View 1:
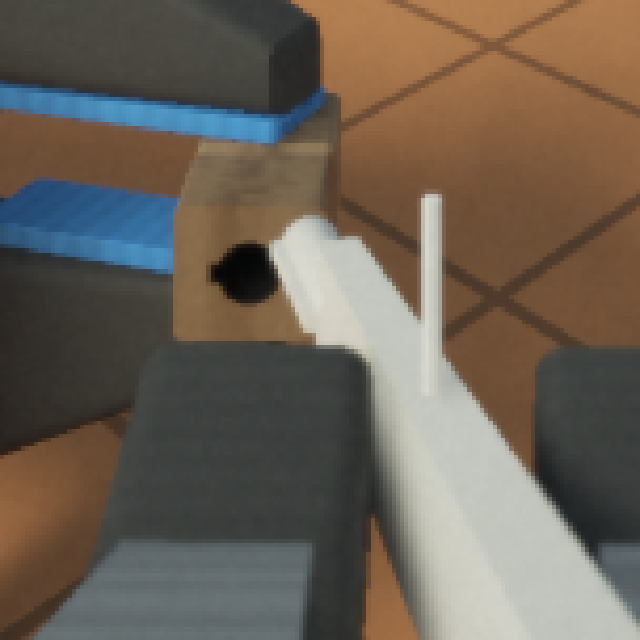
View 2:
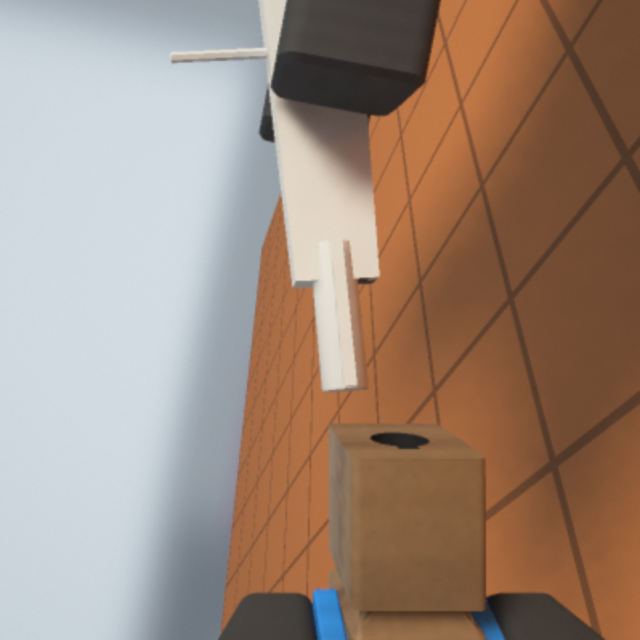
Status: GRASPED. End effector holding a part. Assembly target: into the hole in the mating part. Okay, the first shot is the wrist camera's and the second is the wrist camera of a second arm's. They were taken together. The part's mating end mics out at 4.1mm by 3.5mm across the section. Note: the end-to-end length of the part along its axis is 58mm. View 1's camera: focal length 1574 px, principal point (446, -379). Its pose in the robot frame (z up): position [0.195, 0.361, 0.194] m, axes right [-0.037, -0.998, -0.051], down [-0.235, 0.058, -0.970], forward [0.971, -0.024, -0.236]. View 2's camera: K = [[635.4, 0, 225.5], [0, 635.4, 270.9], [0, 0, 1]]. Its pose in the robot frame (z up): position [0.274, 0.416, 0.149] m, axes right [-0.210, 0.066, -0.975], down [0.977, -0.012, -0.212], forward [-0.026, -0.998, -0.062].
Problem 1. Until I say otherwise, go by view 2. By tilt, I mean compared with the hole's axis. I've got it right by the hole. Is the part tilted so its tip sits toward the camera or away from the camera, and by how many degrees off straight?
Tip toward the camera, 13°
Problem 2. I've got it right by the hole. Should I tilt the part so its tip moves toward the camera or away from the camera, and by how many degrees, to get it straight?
Tip away from the camera, 13°
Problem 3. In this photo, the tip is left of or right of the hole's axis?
Left
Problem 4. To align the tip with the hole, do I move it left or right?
Right
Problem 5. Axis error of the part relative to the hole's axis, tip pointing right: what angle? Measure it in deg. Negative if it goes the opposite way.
6
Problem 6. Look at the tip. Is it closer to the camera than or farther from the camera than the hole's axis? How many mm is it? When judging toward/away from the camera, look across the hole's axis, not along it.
Farther, 3 mm
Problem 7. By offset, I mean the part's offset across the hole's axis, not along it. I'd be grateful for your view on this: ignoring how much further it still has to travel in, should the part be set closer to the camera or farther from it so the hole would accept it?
closer
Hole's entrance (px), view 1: (249, 273)
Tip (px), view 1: (309, 244)
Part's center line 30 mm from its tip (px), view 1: (437, 495)
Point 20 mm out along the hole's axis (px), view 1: (209, 449)
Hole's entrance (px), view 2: (399, 439)
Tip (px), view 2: (345, 390)
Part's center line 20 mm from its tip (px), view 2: (322, 147)
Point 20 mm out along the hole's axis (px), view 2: (398, 152)
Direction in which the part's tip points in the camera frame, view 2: [0.05, 0.97, -0.25]
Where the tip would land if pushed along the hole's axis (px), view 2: (345, 426)
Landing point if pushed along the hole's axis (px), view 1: (311, 226)
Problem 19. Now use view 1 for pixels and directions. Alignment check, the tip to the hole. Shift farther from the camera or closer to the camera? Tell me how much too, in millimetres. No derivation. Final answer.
Farther, 4 mm
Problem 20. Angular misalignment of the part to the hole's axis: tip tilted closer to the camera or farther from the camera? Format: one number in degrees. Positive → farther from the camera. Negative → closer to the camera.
5
